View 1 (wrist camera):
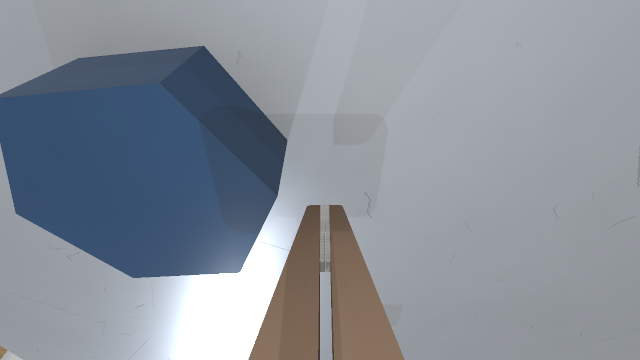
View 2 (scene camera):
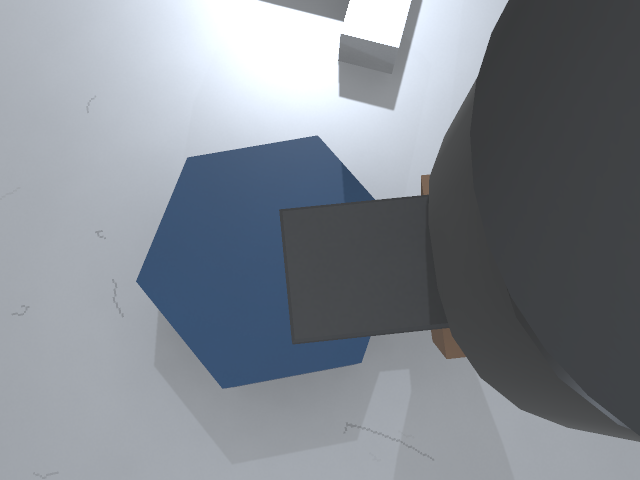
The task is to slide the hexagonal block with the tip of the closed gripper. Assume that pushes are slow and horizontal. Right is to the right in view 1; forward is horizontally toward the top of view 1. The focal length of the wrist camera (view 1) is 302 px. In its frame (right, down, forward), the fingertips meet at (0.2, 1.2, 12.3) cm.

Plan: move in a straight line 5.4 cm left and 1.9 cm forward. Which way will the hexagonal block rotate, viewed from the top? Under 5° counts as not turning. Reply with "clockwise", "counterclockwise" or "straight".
straight

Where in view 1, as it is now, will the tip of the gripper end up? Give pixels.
(178, 170)

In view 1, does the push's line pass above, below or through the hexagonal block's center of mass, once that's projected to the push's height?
Through it

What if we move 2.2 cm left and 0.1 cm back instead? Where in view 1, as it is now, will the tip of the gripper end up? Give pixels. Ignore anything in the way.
(271, 210)

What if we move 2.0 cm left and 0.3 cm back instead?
(276, 214)
